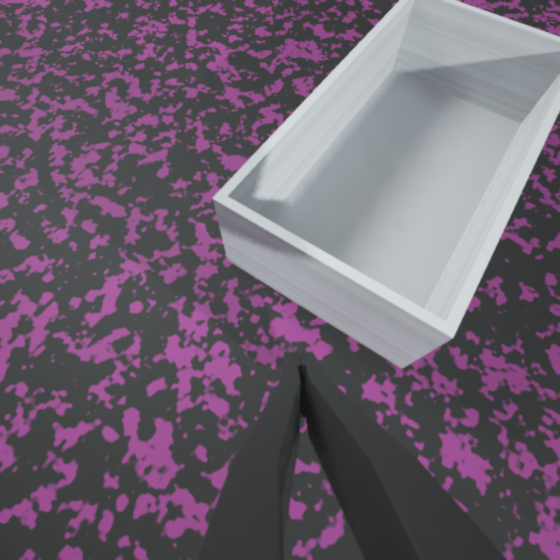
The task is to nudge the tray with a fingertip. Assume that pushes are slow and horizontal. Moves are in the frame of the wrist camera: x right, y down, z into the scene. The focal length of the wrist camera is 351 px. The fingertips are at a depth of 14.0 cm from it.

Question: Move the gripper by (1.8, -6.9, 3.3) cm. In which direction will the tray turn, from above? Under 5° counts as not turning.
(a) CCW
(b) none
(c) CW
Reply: c
